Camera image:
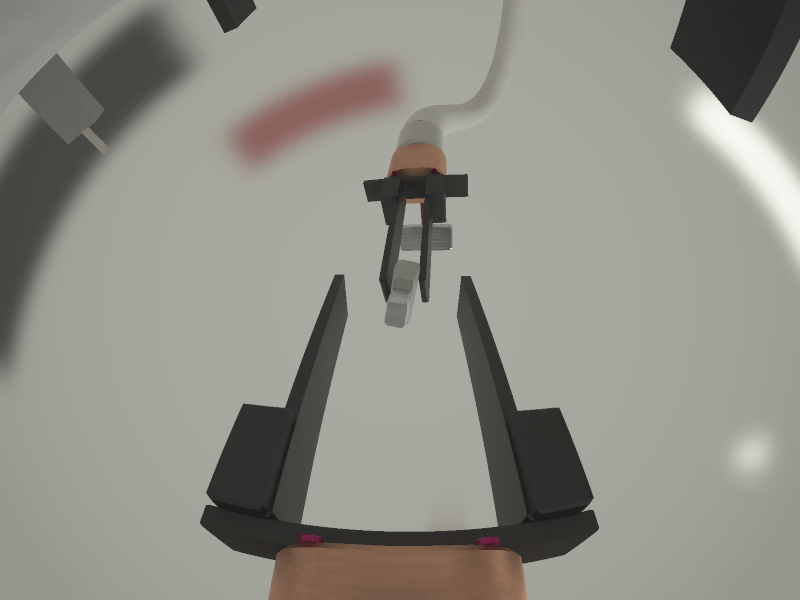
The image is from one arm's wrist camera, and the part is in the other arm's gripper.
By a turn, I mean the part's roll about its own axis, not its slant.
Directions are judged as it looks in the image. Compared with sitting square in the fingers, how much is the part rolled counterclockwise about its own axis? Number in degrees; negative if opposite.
-13
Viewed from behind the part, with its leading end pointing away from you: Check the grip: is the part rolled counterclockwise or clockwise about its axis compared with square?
Counterclockwise
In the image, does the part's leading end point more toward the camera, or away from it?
Toward
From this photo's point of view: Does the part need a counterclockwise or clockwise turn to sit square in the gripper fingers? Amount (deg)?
Counterclockwise, 13 degrees
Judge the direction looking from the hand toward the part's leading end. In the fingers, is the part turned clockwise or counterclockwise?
Counterclockwise
